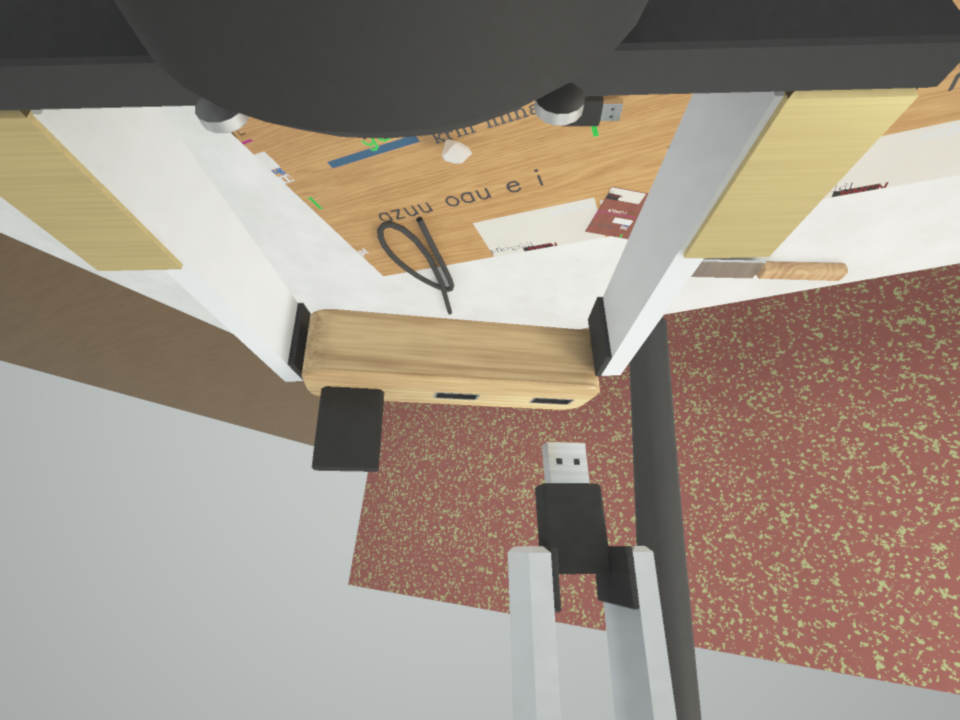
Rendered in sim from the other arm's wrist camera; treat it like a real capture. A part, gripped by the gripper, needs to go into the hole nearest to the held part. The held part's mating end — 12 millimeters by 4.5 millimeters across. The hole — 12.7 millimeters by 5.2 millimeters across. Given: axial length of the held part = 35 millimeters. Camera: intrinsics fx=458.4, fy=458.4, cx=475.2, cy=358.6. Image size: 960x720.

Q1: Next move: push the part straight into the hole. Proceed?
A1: No. Move the part 0.0026 m to the left and 0.0065 m away from the viewer. Then slide it straight in.

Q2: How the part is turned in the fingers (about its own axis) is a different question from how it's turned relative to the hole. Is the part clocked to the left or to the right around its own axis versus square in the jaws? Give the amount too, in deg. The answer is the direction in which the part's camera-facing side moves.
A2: 0.0°
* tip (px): [563, 443]
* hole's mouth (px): [551, 401]
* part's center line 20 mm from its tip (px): [570, 514]
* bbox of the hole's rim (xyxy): [530, 397, 572, 404]
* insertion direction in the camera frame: [-0.01, -0.93, 0.38]
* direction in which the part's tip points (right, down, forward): [-0.02, -0.91, 0.41]
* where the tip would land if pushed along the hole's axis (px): [559, 394]
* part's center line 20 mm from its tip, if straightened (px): [568, 514]
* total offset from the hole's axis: 0.0070 m
